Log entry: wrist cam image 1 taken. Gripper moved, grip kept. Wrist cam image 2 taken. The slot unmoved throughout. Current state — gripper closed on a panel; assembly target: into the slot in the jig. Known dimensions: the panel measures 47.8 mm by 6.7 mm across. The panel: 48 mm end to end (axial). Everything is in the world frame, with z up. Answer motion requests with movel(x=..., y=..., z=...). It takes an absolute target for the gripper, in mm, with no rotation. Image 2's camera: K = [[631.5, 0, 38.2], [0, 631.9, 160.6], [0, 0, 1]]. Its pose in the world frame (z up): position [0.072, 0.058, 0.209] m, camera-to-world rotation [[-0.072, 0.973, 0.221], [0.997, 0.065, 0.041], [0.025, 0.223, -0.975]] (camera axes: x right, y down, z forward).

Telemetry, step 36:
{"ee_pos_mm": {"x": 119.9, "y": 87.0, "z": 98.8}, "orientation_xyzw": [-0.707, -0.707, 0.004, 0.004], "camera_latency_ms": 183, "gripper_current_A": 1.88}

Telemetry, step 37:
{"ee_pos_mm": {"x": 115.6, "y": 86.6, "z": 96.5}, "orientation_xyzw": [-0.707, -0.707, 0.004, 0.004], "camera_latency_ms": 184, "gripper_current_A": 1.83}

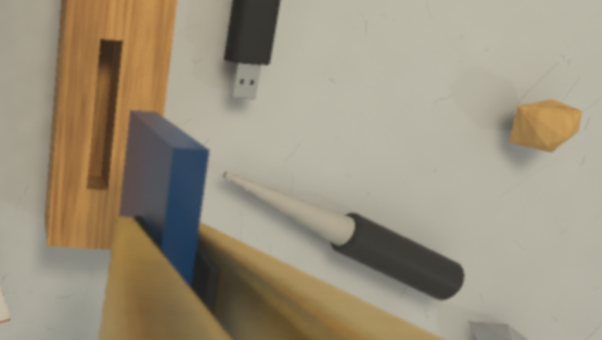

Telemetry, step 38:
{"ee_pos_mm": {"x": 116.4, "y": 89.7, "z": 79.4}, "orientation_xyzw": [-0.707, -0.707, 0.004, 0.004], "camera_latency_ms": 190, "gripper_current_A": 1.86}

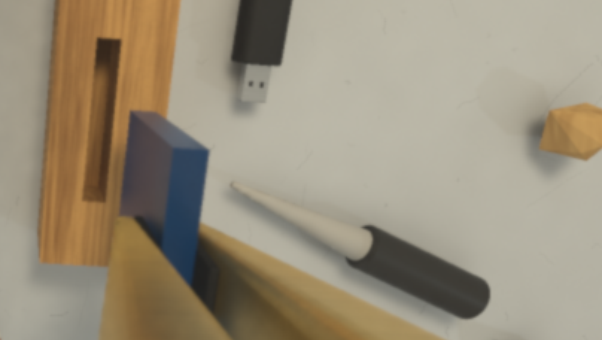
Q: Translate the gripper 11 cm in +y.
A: movel(x=116.4, y=199.7, z=79.4)
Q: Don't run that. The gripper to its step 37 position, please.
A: movel(x=115.6, y=86.6, z=96.5)
